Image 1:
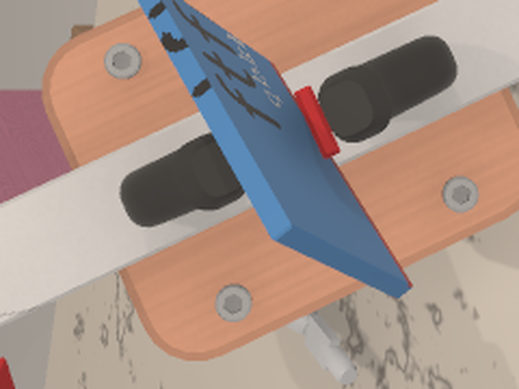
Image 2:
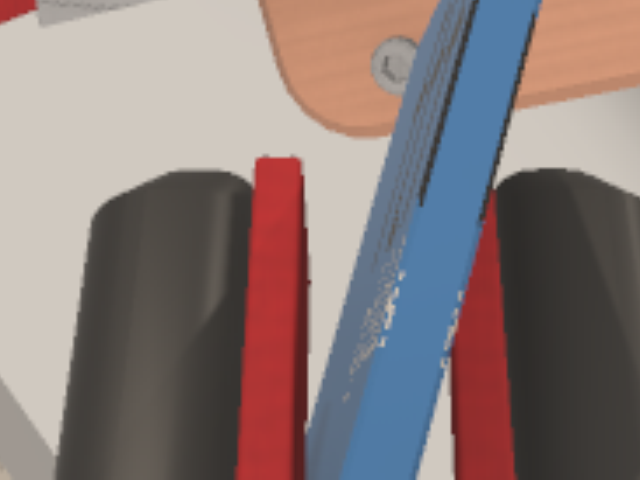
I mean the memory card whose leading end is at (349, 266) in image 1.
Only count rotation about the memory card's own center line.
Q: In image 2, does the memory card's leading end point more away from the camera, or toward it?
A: Away
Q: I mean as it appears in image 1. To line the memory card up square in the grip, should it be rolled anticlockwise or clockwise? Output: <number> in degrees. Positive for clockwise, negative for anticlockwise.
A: 17
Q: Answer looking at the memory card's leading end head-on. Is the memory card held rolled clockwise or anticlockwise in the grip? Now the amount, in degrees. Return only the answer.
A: Anticlockwise, 17 deg
